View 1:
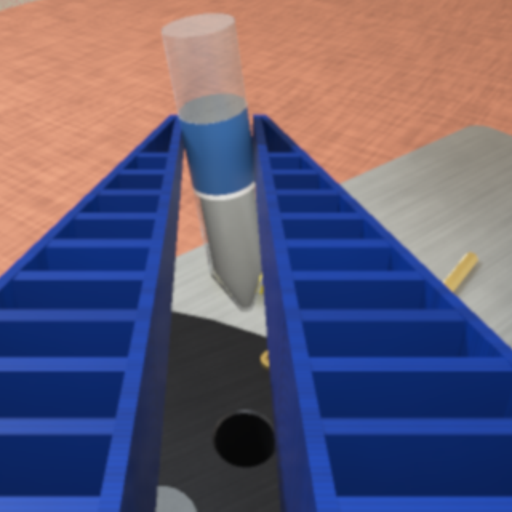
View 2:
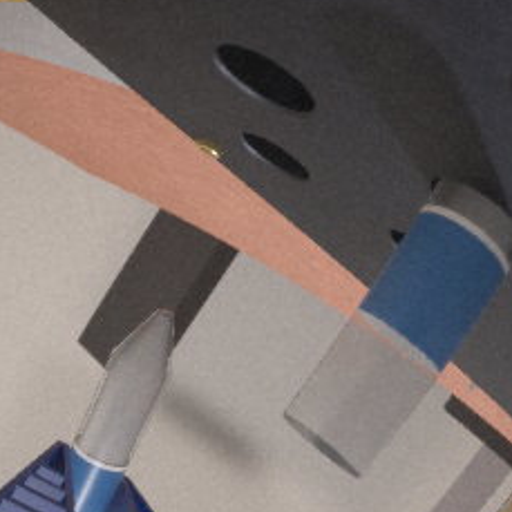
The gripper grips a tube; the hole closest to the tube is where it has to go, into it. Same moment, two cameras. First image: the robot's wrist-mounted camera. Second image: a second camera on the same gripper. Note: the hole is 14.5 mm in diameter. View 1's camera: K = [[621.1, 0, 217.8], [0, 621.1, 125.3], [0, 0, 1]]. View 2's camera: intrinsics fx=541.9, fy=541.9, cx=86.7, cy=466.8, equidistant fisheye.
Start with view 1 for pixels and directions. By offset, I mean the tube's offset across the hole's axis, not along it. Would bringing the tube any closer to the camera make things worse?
No

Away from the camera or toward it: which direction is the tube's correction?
Toward the camera.

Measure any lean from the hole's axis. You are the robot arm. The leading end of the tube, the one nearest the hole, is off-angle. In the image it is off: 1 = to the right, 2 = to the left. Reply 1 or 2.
1
